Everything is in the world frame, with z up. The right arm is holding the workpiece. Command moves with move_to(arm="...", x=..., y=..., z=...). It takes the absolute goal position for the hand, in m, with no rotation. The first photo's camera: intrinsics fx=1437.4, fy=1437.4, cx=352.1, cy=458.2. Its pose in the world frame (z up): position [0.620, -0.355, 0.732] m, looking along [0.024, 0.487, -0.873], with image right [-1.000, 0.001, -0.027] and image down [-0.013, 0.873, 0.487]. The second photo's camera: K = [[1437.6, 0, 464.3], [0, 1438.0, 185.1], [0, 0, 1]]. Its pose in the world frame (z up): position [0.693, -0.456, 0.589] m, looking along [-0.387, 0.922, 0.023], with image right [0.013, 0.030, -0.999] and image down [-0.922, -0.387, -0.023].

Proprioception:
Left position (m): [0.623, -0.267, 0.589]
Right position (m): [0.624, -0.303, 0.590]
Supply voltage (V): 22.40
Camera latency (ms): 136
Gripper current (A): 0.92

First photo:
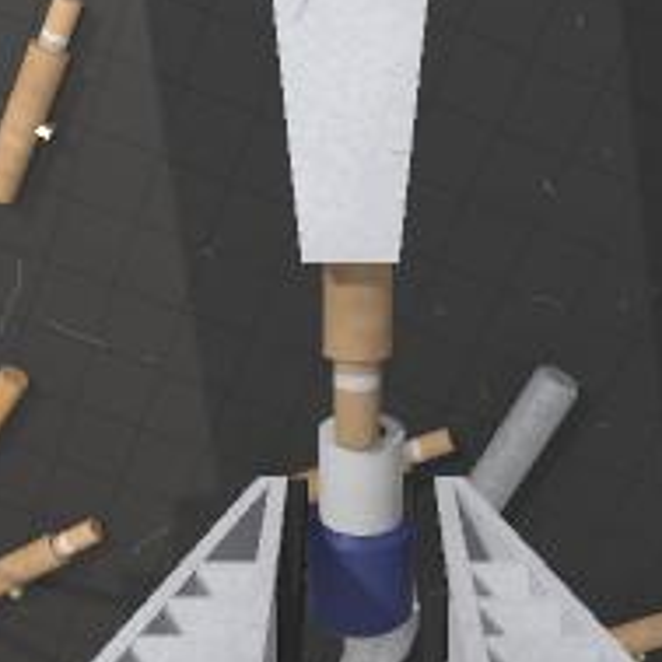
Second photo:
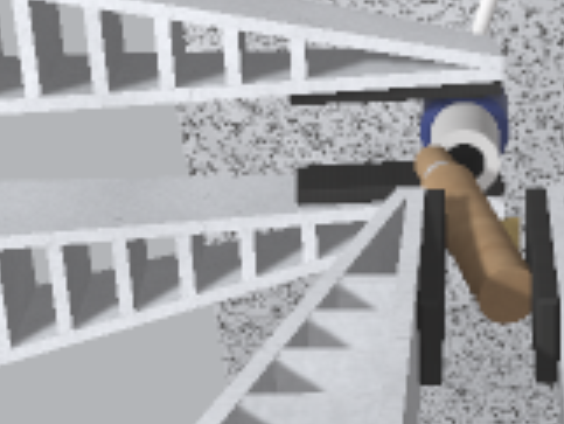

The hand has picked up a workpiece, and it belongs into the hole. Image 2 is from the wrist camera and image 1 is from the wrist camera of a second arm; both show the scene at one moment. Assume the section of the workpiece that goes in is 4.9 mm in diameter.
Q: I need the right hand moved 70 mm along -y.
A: move_to(arm="right", x=0.624, y=-0.373, z=0.590)

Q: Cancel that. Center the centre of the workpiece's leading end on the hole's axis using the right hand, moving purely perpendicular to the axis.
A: move_to(arm="right", x=0.624, y=-0.303, z=0.586)

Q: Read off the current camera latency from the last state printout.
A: 136 ms
